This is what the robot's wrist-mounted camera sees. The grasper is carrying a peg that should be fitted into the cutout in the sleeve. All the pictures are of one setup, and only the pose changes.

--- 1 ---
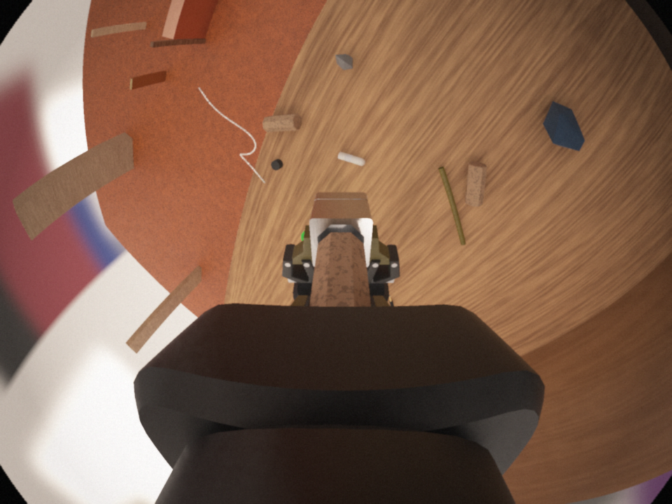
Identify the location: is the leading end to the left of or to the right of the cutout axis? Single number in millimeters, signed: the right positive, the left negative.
0.0

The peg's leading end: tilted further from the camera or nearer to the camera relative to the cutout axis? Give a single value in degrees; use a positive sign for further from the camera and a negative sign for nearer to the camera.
0

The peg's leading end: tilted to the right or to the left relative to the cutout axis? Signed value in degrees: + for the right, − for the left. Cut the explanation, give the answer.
0
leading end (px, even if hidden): (340, 250)

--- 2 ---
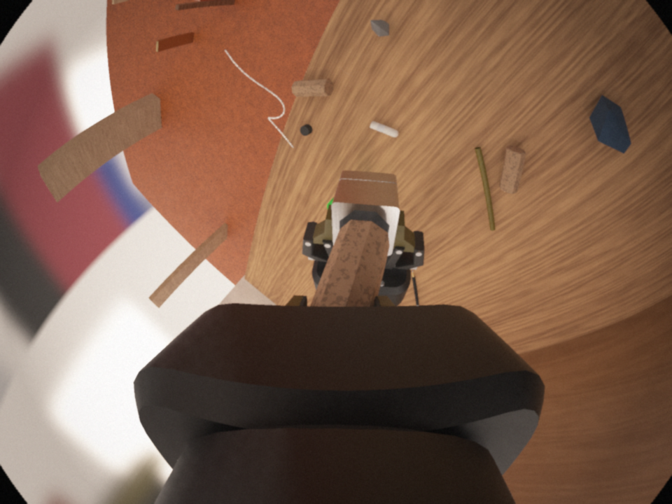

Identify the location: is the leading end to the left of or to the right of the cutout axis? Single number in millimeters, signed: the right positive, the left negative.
1.1

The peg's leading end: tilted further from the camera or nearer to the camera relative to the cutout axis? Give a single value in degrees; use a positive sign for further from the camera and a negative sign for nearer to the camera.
-10

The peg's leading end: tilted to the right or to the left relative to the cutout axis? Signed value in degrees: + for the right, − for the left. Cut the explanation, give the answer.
9
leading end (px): (365, 236)

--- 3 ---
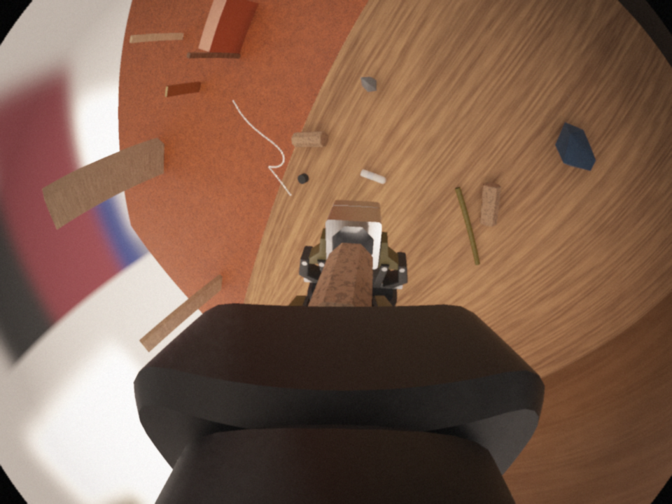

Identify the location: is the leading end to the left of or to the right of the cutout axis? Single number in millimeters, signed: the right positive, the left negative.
0.5

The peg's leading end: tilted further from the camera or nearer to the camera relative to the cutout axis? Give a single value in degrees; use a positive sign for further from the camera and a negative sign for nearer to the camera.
7

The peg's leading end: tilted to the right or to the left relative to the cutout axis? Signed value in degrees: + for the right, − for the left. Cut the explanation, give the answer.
1
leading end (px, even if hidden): (350, 262)
